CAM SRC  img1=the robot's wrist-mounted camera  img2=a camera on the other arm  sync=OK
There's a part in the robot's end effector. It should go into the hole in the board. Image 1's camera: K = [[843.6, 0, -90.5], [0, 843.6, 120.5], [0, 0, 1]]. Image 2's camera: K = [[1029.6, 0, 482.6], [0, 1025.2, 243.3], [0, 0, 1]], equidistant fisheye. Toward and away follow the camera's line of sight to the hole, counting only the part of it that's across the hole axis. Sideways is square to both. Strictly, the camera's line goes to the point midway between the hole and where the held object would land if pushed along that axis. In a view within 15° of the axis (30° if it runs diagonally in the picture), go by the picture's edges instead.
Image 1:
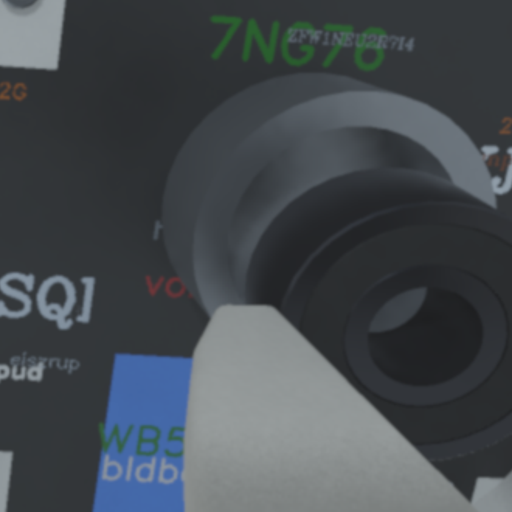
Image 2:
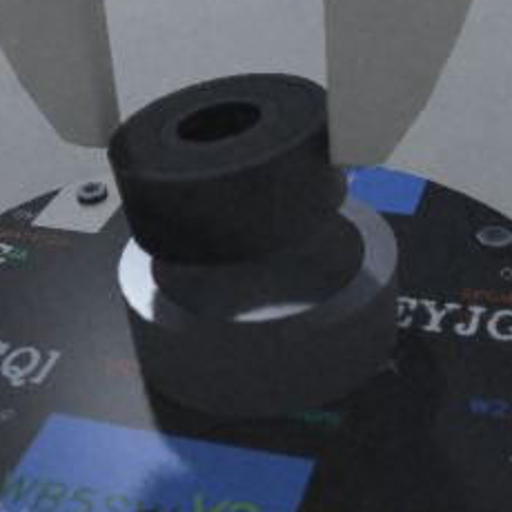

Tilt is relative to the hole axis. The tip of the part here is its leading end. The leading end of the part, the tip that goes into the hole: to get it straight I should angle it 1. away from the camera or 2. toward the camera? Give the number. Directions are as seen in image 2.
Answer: 1
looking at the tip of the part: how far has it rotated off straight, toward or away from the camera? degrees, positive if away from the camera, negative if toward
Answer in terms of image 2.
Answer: -2.4°
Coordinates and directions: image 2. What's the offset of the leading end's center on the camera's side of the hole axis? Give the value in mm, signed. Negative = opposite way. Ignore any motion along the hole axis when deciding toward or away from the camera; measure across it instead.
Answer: 1.9
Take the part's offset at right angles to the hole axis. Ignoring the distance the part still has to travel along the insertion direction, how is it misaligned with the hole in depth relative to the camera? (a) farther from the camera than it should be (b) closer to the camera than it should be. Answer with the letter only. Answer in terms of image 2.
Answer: b
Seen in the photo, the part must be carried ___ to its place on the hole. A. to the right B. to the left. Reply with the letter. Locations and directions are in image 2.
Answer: A
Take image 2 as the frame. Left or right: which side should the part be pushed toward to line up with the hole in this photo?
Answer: right
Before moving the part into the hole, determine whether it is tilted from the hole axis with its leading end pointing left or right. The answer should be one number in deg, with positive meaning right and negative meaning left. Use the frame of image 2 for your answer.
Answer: 7.0
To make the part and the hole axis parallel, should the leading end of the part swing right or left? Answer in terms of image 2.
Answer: left
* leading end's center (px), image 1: (375, 288)
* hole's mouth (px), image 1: (344, 240)
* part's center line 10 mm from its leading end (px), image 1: (410, 323)
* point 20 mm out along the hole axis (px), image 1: (430, 301)
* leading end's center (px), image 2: (238, 202)
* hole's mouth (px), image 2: (257, 253)
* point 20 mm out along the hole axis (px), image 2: (245, 140)
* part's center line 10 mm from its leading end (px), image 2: (223, 143)
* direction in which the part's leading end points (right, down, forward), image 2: [0.09, 0.83, 0.55]
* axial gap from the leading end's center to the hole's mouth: 10.9 mm
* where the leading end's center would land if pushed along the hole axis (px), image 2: (245, 261)
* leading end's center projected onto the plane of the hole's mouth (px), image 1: (333, 256)
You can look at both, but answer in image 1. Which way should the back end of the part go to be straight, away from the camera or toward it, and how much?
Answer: Away from the camera, 6.0 degrees.
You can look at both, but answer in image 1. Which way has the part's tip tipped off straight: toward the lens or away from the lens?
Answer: Away from the lens, by 6.0°.
